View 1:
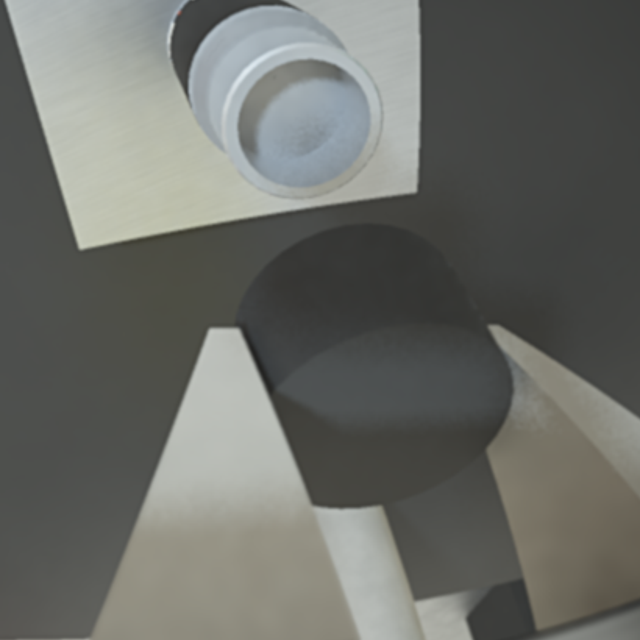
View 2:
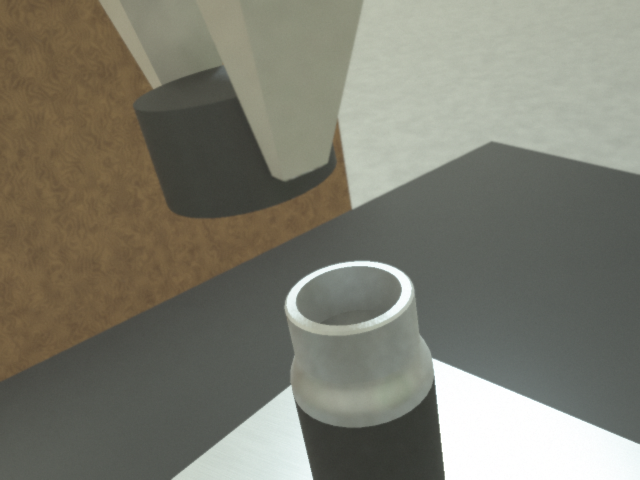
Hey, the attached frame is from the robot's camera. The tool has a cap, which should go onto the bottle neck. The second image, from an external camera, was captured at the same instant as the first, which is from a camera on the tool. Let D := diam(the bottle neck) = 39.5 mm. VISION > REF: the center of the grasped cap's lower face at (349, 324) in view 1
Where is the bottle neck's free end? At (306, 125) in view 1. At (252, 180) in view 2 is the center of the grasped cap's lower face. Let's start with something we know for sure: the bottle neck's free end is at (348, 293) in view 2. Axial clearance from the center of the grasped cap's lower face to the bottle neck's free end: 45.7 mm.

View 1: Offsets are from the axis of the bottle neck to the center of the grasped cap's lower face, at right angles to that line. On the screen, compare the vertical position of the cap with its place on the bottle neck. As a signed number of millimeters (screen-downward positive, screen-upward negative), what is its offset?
+22.3 mm

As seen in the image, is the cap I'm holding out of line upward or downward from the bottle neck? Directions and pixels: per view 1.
downward

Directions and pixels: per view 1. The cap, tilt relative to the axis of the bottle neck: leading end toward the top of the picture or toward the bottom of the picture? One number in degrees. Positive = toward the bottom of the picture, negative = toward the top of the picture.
-1

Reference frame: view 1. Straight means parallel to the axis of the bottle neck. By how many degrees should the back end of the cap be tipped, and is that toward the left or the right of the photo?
4°, toward the right.

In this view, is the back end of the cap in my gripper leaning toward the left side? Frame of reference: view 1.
Yes

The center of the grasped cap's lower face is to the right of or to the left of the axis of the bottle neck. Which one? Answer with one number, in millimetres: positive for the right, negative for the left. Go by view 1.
-0.9

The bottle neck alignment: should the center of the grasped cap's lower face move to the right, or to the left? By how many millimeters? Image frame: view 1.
Right, 0.9 mm

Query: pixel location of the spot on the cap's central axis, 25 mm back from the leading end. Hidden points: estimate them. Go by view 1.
(385, 425)

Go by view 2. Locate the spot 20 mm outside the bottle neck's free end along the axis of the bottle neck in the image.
(338, 235)

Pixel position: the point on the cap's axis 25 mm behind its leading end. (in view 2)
(225, 85)

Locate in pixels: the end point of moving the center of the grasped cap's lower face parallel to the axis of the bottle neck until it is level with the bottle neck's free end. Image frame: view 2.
(284, 324)

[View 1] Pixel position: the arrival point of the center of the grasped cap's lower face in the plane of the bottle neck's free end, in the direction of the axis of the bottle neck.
(289, 209)
